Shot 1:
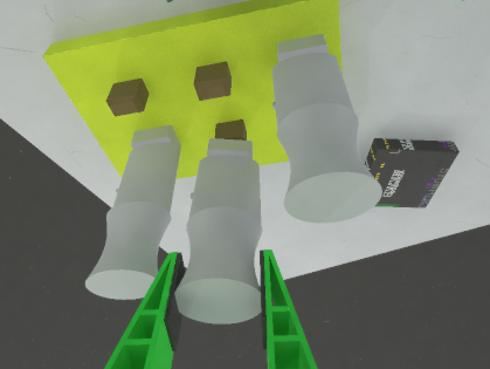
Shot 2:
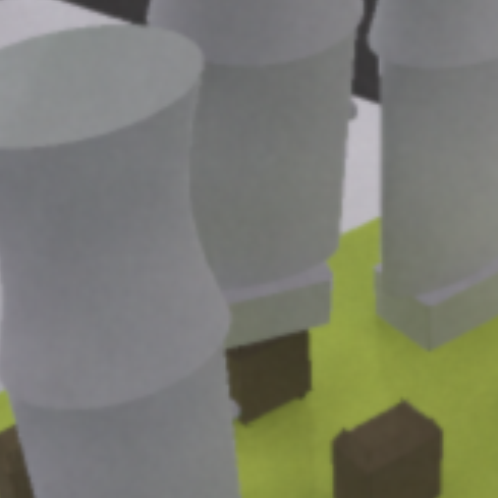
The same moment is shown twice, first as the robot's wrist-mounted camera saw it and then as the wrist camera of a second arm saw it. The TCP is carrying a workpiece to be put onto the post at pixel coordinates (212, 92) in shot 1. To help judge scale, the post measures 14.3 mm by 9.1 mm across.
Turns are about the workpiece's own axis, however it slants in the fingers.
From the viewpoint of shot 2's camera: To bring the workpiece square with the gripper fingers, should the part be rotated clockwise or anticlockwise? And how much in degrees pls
Anticlockwise, 6°
